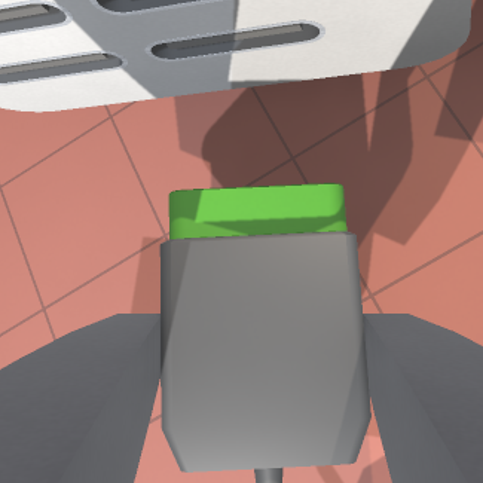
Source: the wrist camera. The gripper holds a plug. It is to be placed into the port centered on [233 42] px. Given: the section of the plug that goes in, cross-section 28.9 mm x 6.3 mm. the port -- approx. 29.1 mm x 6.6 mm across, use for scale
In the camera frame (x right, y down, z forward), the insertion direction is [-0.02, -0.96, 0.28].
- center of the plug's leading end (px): (256, 189)
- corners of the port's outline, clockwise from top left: (145, 45), (314, 20), (322, 38), (161, 61)
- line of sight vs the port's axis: 64 degrees
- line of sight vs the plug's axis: 79 degrees
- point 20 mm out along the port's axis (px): (233, 158)
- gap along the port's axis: 23.6 mm
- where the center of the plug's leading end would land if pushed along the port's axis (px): (254, 58)

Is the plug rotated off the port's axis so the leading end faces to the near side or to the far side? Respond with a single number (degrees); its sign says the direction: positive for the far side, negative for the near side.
-2

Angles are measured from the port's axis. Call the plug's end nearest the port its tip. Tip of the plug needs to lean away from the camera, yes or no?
Yes

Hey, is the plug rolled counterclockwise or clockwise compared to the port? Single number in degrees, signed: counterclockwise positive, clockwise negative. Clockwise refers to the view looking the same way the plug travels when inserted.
-16

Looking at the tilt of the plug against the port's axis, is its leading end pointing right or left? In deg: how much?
2 degrees left

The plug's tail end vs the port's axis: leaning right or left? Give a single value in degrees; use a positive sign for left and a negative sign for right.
-2

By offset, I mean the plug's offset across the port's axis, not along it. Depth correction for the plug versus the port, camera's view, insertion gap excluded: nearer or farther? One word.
nearer
